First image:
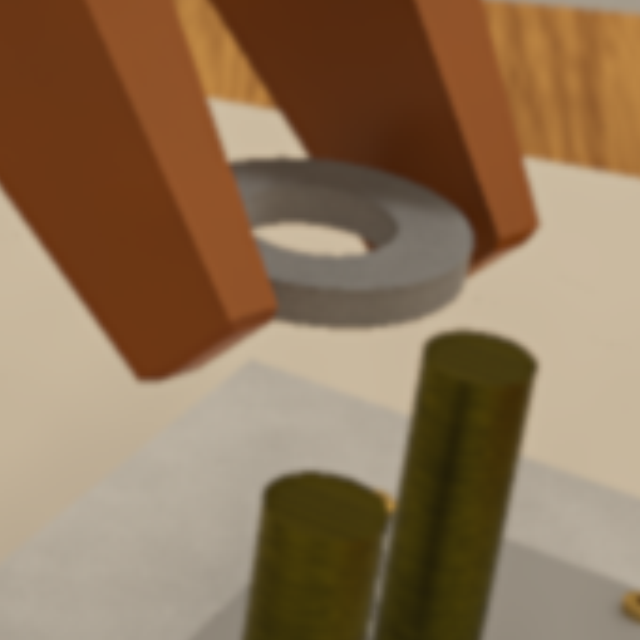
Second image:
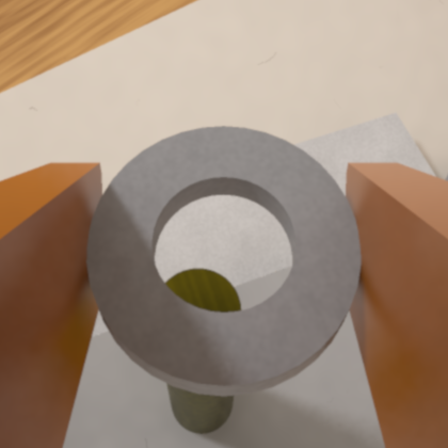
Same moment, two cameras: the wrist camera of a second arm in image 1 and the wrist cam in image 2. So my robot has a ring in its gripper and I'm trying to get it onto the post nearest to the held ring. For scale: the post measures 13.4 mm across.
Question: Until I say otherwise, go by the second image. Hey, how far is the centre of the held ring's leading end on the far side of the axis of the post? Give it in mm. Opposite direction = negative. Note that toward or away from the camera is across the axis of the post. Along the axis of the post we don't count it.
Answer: -3.8
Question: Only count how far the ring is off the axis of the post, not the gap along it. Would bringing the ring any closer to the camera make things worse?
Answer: Yes
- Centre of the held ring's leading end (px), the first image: (311, 259)
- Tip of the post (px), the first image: (325, 505)
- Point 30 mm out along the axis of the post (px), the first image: (366, 253)
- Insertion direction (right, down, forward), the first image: [-0.02, 0.89, 0.46]
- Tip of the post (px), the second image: (197, 310)
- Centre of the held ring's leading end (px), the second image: (223, 256)
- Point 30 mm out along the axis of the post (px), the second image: (192, 222)
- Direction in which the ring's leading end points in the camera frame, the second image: [-0.01, 0.61, 0.79]
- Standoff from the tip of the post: 28.7 mm
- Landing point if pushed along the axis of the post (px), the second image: (221, 335)
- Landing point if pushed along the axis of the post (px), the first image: (276, 498)
